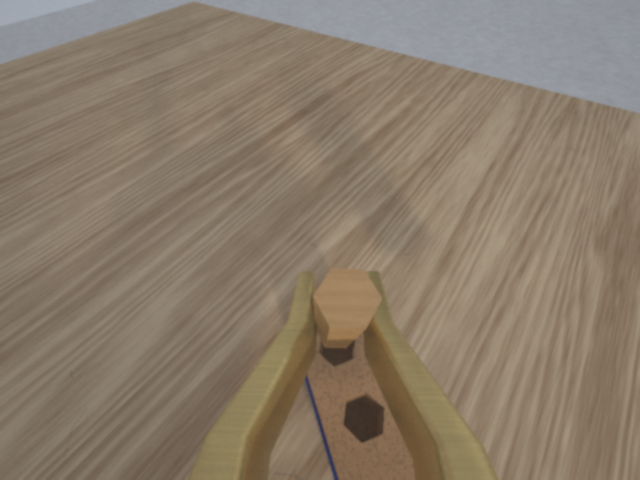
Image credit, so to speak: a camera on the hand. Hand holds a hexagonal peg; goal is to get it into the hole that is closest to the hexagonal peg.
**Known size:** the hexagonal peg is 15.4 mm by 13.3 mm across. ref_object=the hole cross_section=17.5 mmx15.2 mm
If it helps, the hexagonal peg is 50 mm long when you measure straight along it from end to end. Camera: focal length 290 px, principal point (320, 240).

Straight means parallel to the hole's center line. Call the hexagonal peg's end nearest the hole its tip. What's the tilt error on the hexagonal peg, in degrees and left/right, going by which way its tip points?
3.0° left
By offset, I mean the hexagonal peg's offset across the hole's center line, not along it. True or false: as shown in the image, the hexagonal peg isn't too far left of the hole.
False
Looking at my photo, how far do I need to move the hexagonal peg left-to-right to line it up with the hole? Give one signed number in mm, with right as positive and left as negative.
+0.9 mm
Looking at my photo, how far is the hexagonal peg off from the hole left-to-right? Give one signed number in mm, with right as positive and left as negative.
-0.9 mm
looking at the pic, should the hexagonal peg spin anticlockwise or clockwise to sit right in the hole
anticlockwise
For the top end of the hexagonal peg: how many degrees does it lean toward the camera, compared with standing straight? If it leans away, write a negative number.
+11.9°
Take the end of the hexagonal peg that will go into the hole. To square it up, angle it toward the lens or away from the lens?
Toward the lens
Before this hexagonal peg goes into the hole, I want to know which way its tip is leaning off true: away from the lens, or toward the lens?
Away from the lens
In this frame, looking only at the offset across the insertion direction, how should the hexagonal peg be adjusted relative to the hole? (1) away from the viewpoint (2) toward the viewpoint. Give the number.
1
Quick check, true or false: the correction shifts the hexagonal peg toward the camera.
False
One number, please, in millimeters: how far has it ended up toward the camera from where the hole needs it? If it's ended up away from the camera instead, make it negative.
+1.3 mm
